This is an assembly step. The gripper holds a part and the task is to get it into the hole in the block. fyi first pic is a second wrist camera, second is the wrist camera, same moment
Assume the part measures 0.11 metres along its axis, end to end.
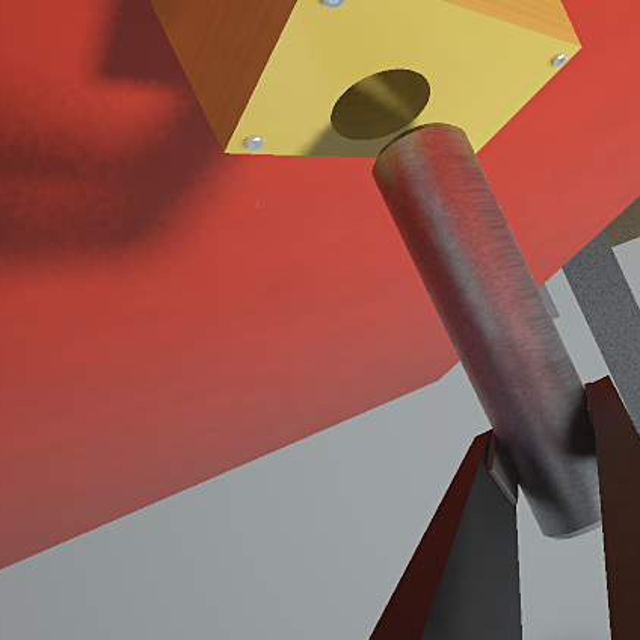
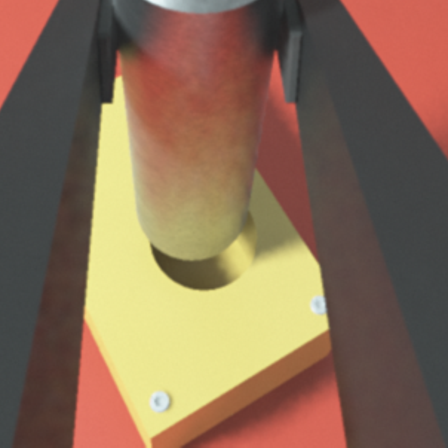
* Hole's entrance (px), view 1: (381, 107)
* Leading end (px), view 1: (417, 151)
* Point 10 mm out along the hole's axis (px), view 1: (398, 142)
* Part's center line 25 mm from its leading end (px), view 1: (457, 236)
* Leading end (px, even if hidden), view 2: (191, 207)
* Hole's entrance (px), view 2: (203, 235)
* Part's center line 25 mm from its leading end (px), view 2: (193, 165)
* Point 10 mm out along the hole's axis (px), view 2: (203, 222)
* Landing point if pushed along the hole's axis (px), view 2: (191, 226)
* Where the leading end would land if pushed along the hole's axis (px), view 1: (395, 105)

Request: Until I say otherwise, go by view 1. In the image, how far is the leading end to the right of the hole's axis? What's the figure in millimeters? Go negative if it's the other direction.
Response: 3.6

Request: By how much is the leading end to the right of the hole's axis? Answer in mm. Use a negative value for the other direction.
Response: 3.6

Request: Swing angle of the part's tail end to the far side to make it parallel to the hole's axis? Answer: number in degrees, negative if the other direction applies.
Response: 0.0

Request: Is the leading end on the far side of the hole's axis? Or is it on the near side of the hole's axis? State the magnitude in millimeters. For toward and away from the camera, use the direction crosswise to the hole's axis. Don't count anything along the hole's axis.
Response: 1.8 mm to the far side

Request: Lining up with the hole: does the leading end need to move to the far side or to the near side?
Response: Near side

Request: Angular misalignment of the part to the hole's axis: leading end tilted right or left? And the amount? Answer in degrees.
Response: 0.0 deg
